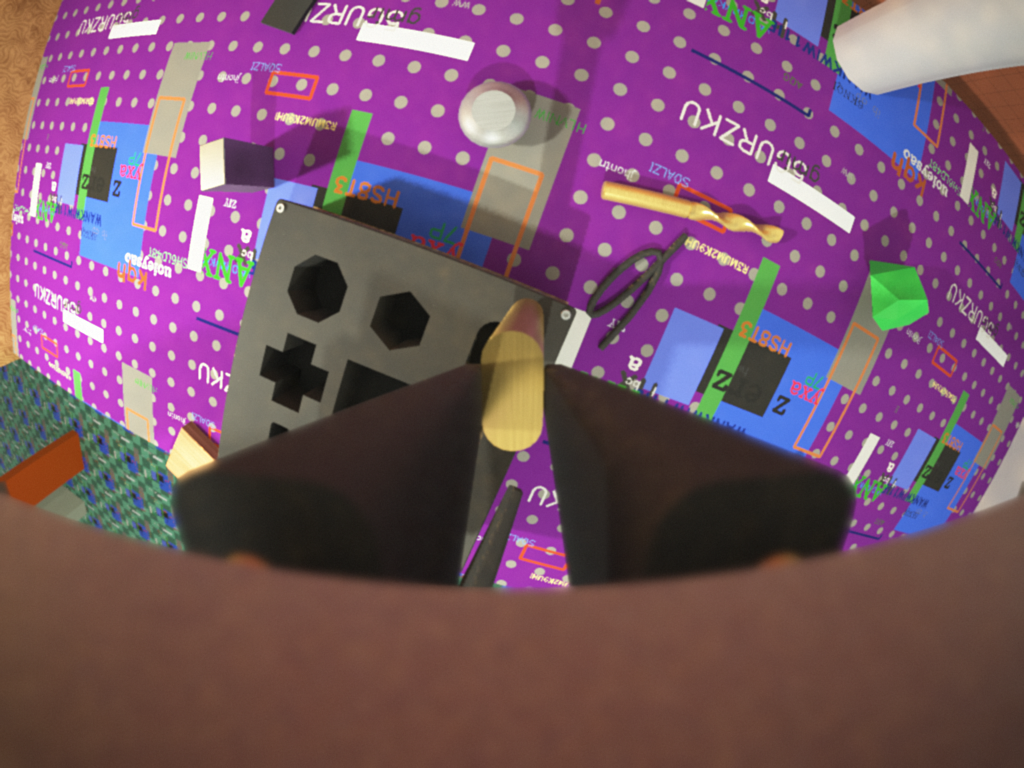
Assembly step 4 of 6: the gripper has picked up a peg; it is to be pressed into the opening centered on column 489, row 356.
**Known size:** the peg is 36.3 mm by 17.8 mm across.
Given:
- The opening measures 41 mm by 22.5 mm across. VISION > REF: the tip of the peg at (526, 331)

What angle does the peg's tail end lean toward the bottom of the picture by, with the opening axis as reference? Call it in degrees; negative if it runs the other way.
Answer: 1.4
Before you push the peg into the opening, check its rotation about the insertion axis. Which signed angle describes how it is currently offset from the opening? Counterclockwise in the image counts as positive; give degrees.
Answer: +22.2°
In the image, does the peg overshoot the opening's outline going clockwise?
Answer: No.
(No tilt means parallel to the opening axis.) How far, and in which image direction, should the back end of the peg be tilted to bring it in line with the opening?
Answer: 3.6° to the right
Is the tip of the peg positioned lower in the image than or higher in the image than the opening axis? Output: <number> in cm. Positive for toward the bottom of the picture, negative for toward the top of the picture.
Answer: -1.51
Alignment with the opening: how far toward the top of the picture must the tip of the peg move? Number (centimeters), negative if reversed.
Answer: -1.51
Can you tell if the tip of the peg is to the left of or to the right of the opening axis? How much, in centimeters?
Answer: 2.07 cm right
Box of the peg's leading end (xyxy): [510, 298, 543, 364]
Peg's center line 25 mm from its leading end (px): (524, 339)
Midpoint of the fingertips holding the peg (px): (513, 387)
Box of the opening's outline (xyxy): [463, 321, 515, 390]
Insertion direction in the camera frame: [0.00, -0.23, 0.97]
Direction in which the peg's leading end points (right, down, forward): [0.06, -0.26, 0.96]
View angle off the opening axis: 10.9°
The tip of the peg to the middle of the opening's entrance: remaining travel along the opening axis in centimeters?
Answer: Unclear when looking along the axis: probably 0.00 to 2.40 cm. A side view would settle it.
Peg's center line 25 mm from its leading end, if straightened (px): (528, 338)
